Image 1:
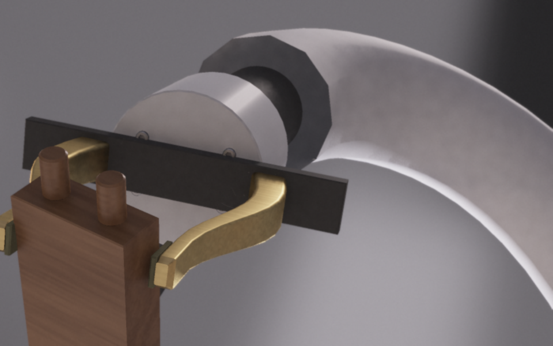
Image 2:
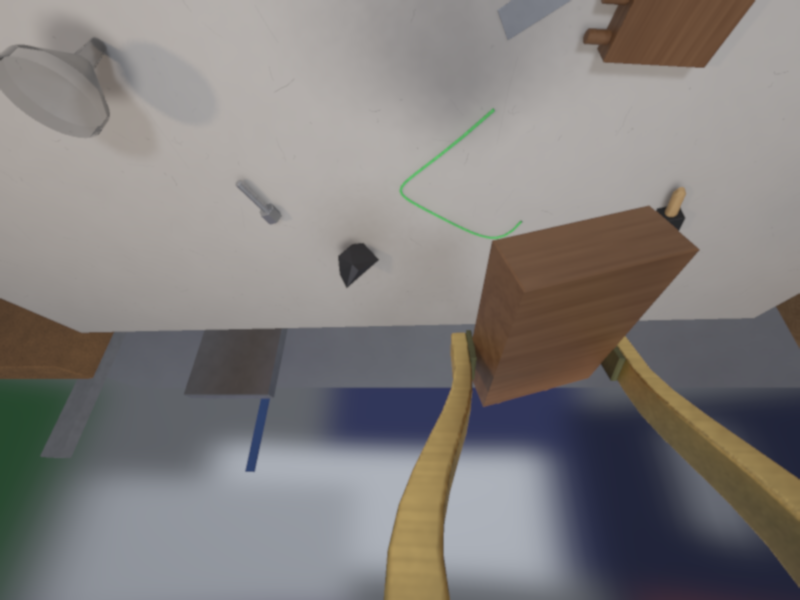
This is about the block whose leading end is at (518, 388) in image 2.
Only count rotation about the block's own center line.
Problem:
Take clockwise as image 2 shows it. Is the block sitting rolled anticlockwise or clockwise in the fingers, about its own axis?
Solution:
Anticlockwise
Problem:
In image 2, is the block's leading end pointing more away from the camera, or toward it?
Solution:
Away
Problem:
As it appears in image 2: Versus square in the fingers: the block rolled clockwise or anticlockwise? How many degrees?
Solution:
Anticlockwise, 16.1 degrees
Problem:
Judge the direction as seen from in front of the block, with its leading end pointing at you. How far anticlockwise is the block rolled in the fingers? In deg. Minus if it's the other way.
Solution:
-16.1
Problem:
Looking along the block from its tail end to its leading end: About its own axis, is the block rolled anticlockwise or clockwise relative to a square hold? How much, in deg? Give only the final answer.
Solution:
Anticlockwise, 16.1 degrees
